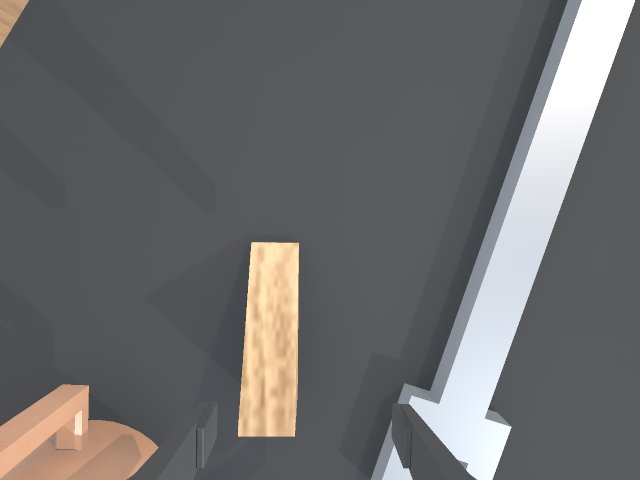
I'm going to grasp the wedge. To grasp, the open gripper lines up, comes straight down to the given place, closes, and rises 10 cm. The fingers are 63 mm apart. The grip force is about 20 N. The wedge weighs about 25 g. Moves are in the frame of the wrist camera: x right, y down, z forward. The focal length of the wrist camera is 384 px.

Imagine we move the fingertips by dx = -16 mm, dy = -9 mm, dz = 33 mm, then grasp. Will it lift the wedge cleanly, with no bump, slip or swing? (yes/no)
yes
